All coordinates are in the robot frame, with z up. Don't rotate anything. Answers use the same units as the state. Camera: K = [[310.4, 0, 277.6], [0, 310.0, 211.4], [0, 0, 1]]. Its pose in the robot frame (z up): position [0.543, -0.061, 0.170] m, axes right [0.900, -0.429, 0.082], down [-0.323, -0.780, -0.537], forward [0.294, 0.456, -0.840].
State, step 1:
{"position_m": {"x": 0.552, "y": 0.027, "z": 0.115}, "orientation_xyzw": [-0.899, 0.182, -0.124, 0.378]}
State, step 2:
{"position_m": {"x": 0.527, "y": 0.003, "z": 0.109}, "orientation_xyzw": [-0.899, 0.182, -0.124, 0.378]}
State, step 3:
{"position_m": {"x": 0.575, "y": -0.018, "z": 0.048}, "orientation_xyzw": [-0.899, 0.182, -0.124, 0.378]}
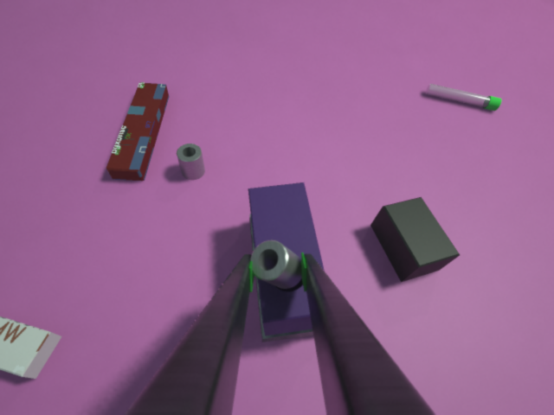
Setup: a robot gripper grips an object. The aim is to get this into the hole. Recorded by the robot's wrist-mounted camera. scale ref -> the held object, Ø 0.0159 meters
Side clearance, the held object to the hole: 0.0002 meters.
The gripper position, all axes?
{"x": 0.575, "y": -0.018, "z": 0.048}
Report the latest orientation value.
[-0.899, 0.182, -0.124, 0.378]
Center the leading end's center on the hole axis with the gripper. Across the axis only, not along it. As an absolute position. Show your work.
Now at {"x": 0.575, "y": -0.018, "z": 0.048}
Move by {"x": 0.001, "y": 0.000, "z": 0.000}
x: 0.575 + 0.001 = 0.576
y: -0.018 + 0.000 = -0.018
z: 0.048 + 0.000 = 0.048
Final answer: {"x": 0.576, "y": -0.018, "z": 0.048}
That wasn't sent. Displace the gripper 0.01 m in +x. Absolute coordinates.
{"x": 0.585, "y": -0.018, "z": 0.048}
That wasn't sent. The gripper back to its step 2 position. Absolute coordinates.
{"x": 0.527, "y": 0.003, "z": 0.109}
